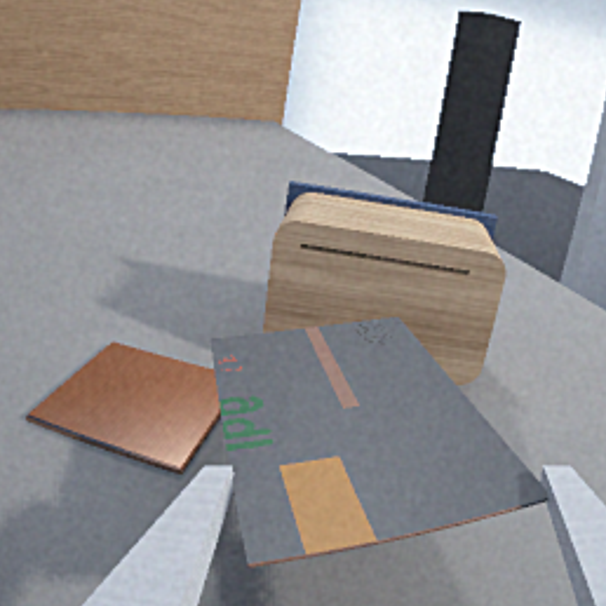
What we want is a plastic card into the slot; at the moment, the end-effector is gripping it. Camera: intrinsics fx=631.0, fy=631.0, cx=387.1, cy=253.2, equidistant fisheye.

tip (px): (306, 329)
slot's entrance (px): (385, 259)
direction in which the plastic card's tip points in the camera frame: [-0.31, -0.29, 0.90]
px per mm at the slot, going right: 3.1
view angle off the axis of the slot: 19°
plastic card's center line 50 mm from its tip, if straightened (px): (280, 430)
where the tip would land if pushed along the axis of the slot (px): (317, 287)
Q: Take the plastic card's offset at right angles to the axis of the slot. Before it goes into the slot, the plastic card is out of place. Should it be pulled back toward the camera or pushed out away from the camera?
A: Pulled back
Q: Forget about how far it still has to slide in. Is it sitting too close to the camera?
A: No
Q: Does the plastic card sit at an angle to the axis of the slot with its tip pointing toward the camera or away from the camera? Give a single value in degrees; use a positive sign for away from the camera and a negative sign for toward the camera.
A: 3
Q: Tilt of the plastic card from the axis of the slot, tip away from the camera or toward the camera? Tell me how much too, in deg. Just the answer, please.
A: away, 3°
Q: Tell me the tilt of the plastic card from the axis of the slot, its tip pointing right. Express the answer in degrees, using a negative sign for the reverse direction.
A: -17
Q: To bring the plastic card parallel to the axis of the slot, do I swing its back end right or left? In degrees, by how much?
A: left, 17°
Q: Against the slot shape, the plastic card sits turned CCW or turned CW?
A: CCW
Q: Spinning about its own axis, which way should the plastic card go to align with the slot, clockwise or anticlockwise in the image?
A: It should go clockwise.
